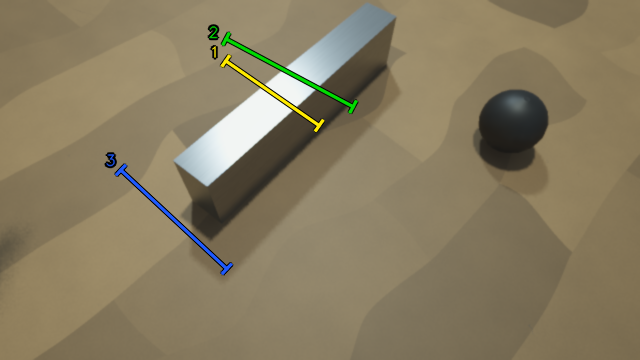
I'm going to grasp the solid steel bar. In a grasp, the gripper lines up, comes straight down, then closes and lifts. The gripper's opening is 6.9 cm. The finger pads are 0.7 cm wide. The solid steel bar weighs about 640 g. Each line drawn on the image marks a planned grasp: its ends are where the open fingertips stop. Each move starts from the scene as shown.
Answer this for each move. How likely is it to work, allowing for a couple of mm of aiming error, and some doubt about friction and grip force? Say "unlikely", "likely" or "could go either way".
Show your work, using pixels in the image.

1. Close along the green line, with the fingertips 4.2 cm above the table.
Open fingertips: (226, 38) and (353, 106)
Way in: clear.
Between the pads: nothing. They close 1.0 cm short of it.
Answer: unlikely

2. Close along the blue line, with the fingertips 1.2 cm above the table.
Open fingertips: (120, 170) and (226, 268)
Way in: clear.
Between the pads: nothing. They close 1.0 cm to the side of it.
Answer: unlikely
